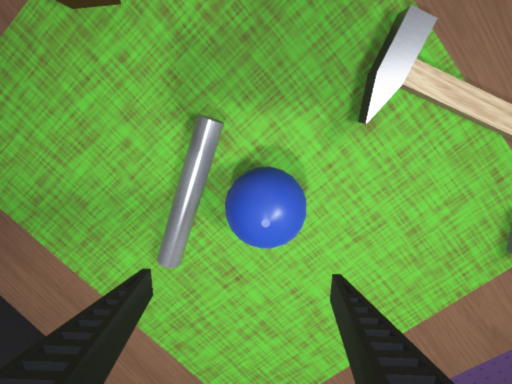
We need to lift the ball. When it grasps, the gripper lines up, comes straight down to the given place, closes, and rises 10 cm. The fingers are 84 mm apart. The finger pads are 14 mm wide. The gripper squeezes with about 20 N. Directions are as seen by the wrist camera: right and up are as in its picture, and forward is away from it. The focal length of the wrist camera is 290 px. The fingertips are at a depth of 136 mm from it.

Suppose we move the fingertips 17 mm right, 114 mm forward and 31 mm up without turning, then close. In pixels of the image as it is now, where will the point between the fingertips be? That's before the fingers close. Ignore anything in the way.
[266, 206]

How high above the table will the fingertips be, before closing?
36 mm

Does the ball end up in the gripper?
Yes
